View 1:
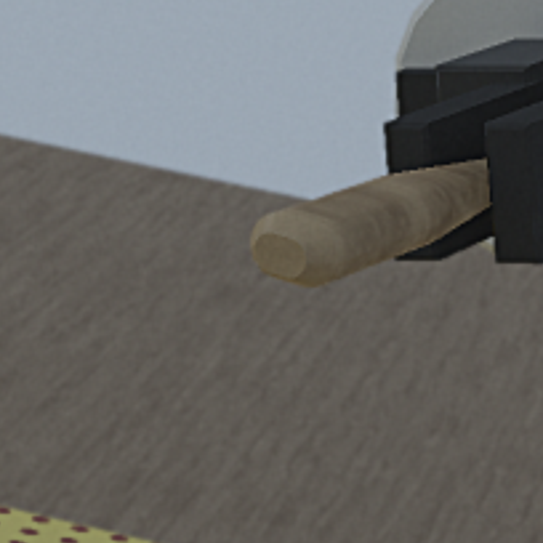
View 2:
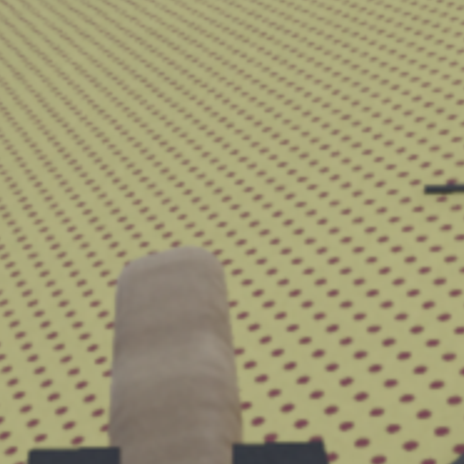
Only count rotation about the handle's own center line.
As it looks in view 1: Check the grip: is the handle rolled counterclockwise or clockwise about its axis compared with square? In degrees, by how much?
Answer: 14 deg clockwise
